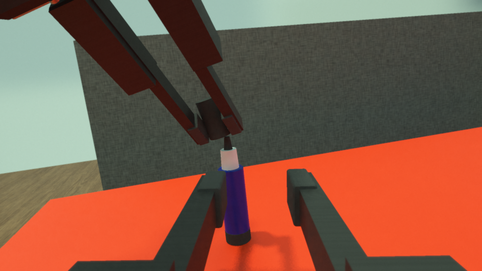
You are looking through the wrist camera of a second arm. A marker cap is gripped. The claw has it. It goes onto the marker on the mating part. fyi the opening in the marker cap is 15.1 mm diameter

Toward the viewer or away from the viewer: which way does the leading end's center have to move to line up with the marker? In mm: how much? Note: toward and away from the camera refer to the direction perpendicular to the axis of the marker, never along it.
Can't tell exactly from this view: somewhere between 1 mm toward and 17 mm away. I'd look again from closer, or from another side.
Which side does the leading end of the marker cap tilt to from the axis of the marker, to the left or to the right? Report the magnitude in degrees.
14.0 degrees right
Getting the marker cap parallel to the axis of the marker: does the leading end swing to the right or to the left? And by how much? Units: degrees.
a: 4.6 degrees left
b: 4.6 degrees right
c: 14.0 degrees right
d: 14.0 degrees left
d
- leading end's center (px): (221, 135)
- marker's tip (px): (226, 136)
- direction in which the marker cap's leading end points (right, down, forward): [0.34, 0.91, 0.24]
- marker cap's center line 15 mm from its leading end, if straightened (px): (218, 115)
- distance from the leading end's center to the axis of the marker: 6 mm
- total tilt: 14.2 degrees
